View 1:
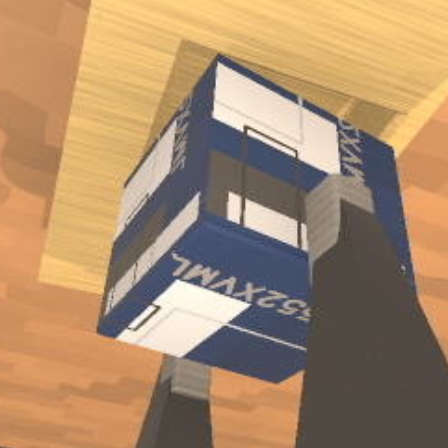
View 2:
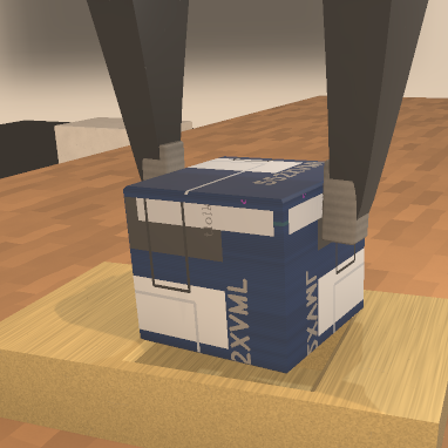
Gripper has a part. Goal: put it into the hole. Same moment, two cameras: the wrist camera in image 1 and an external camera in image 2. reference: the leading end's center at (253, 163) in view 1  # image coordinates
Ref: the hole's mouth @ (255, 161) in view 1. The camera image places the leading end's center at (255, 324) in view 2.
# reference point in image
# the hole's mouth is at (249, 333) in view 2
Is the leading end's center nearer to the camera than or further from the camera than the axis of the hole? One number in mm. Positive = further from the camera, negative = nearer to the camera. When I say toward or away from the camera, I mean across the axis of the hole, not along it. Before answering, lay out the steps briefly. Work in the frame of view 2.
View 2: leading end at (255, 324), hole at (249, 333)
View 1: leading end at (253, 163), hole at (255, 161)
Let g be the gap along the axis, d the offset away from view 2's camera, and s the offset to the right in view 2
s ≈ 2.0 mm
In view 2 it looks 2.8 mm out along the axis: 0.91 g + 0.42 d = 2.8
In view 1 it looks -0.7 mm across the axis (right is positive): -1.0 d + 0.02 s = -0.7
Solving: g = 2.7 mm, d = 0.7 mm
=> 0.7
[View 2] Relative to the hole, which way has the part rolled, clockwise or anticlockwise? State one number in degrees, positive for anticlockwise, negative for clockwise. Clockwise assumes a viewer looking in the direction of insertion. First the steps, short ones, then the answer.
Across its leading end, its midline runs from (191, 312) to (326, 339)
Matched to the hole, that would run from (184, 317) to (332, 332)
So it's rolled about 11° clockwise
=> -11
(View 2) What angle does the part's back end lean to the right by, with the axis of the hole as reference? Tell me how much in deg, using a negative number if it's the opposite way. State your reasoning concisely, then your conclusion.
Leading end at (255, 324)
30 mm back along its center line: (250, 231)
If it were straight, that would be at (253, 231)
The difference has a component of 3.0 px to the left
At about 3.4 px/mm, that's 3.0 / 3.4 = 0.9 mm
Its back end leans asin(0.9 / 30) = 2° that way, so its leading end points to the right
=> -2
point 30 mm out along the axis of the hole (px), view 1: (255, 252)
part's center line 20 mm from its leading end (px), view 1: (251, 224)
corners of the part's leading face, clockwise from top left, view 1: (219, 54), (388, 145), (276, 240), (128, 180)
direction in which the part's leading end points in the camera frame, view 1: [0.02, -0.81, 0.58]
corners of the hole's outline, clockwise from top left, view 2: (131, 358), (204, 294), (352, 312), (309, 387)
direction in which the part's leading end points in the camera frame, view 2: [0.05, 0.93, 0.37]
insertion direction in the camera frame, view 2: [0.02, 0.92, 0.39]
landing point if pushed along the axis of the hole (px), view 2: (255, 332)
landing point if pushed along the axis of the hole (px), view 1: (253, 156)
